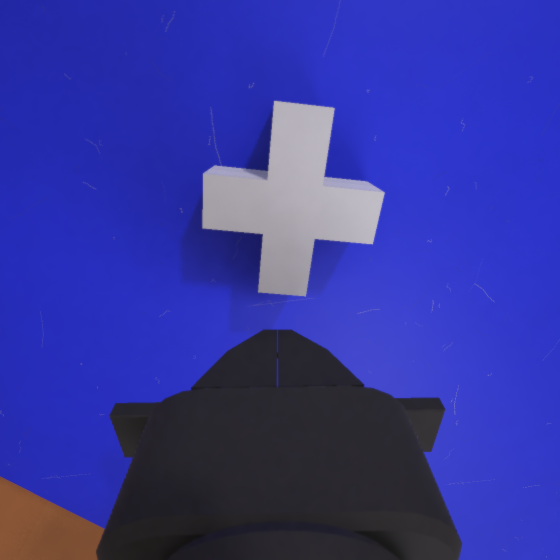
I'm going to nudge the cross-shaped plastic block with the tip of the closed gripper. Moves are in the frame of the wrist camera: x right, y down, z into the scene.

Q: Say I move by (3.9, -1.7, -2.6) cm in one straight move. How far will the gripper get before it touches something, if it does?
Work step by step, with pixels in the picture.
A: Path of the gripper's tip: (277, 334) to (371, 303)
Height above the table: 1.9 cm to 3.6 cm
Nothing is in the way.
Answer: All the way

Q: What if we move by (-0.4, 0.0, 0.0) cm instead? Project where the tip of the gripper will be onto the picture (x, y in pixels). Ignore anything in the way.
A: (269, 334)
